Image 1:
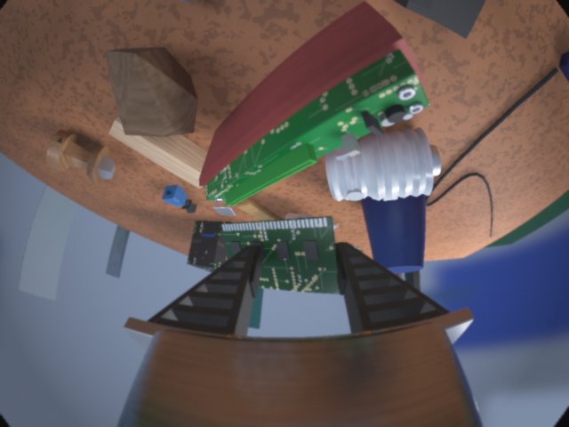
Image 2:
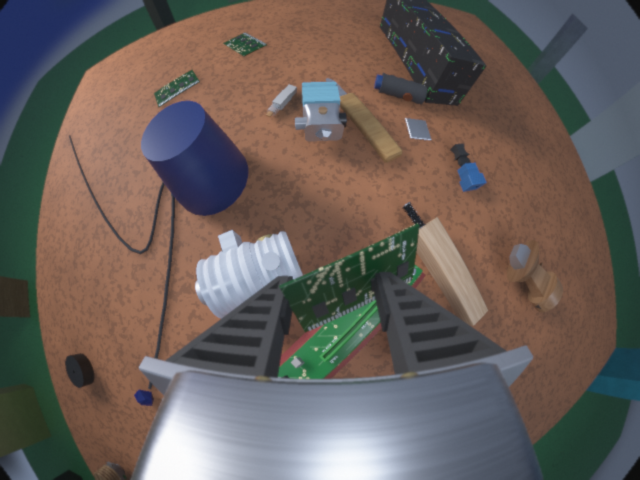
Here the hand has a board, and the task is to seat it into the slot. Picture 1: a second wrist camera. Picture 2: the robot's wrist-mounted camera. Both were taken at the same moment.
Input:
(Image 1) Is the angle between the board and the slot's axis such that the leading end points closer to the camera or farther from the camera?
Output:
closer
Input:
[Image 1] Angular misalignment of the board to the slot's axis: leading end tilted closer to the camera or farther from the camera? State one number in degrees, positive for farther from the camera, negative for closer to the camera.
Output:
-20
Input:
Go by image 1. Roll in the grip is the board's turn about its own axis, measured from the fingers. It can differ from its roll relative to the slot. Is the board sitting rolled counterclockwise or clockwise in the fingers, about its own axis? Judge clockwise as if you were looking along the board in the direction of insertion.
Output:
counterclockwise
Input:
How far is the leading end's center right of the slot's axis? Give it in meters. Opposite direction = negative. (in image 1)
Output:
0.0004
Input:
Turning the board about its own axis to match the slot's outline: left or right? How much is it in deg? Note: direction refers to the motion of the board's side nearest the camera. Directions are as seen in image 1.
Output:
left, 18°
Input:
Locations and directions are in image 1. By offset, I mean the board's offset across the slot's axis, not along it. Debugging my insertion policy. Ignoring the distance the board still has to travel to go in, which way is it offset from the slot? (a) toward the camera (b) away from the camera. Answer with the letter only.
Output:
b
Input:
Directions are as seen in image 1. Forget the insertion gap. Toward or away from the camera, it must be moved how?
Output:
Toward the camera
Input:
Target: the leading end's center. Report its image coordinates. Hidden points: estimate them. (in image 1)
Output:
[268, 220]
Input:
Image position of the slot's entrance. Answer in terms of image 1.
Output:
[261, 187]
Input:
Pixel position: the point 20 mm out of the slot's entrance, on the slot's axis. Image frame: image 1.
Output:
[268, 230]
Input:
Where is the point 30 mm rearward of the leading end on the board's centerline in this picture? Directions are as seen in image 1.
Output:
[279, 276]
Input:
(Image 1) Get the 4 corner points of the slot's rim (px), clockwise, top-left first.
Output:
[229, 204], [308, 162], [312, 162], [232, 204]
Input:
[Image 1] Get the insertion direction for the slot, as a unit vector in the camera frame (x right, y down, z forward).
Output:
[-0.17, -0.97, 0.16]
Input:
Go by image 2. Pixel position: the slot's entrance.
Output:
[362, 318]
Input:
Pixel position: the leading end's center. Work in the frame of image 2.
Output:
[361, 305]
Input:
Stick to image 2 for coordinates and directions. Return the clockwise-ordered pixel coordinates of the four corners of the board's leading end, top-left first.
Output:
[306, 329], [409, 279], [410, 281], [307, 332]
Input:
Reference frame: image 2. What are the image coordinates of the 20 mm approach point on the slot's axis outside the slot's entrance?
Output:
[361, 312]
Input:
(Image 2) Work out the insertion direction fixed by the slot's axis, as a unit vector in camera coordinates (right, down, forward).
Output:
[0.22, 0.44, 0.87]
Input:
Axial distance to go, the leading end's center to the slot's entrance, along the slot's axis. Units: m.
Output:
0.0150 m
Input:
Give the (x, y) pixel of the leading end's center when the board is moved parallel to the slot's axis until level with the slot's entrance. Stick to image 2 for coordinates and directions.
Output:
[362, 310]
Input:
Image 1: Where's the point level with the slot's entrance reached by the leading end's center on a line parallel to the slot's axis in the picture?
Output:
[263, 190]
